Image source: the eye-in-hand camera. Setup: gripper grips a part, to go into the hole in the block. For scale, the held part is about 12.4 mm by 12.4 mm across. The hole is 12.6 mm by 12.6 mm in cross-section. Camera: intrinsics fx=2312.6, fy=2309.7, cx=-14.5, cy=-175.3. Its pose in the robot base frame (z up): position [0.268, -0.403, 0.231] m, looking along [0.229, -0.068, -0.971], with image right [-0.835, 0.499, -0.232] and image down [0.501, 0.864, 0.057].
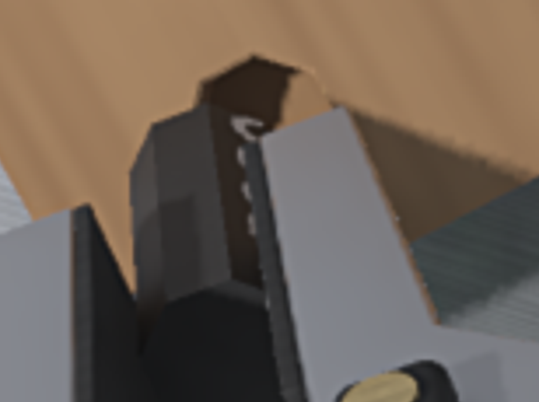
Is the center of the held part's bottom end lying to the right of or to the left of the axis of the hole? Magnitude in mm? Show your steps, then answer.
Leading end at (206, 173), hole at (264, 132)
Gap along the axis ≈ 8.7 mm
Pushed straight in, it lands at (219, 153)
Its miss has a component of 44.1 px to the left
Scale that way ≈ 11.18 px/mm
Offset = 44.1 / 11.18 = 3.9 mm
Answer: 3.9 mm left
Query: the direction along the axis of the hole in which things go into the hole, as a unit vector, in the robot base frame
[0.00, 0.00, -1.00]
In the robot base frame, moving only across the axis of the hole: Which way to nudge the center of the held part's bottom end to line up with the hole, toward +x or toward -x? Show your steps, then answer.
Move to the right ≈ 3.9 mm, along [-0.86, 0.51, 0.00]
Move toward the bottom of the picture ≈ -2.1 mm, along [0.51, 0.86, 0.00]
x: 3.9 × -0.86 + -2.1 × 0.51 = -4.4 mm
Answer: -x
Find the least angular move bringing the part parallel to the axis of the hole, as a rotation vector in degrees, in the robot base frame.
[19, 2, 0]
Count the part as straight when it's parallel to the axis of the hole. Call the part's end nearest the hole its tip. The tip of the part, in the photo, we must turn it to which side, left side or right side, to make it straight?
right
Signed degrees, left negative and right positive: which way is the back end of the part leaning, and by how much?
+11°
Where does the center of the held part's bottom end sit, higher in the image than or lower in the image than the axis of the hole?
Lower
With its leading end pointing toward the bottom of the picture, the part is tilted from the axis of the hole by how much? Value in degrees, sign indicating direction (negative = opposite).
-15
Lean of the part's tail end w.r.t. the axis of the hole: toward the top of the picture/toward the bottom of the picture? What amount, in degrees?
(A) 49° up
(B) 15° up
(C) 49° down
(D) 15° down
D
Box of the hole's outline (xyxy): [191, 59, 338, 204]
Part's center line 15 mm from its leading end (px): (217, 259)
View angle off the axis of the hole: 13°
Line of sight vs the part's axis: 27°
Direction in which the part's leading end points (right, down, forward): [0.03, -0.32, 0.95]
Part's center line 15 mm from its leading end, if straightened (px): (180, 211)
